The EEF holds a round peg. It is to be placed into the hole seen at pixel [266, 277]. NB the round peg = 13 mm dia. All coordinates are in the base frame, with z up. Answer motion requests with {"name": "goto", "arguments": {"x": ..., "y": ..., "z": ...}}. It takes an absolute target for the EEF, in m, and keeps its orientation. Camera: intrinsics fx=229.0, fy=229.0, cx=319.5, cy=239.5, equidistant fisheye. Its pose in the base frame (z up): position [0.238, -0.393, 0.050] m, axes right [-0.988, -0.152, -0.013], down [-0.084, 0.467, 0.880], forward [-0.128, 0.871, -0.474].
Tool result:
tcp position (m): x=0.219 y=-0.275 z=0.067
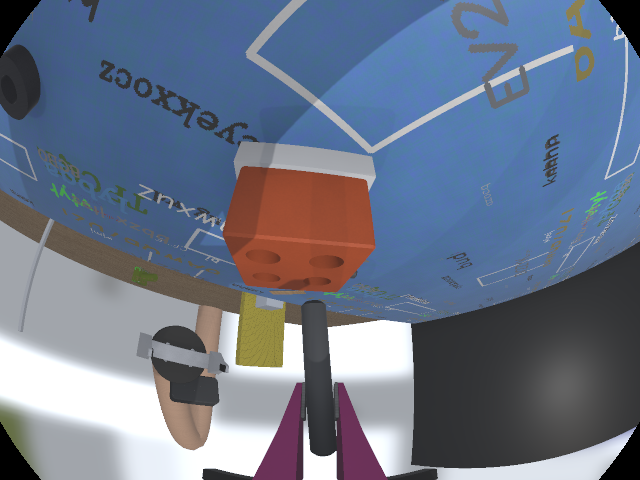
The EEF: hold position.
{"name": "goto", "arguments": {"x": 0.219, "y": -0.275, "z": 0.067}}
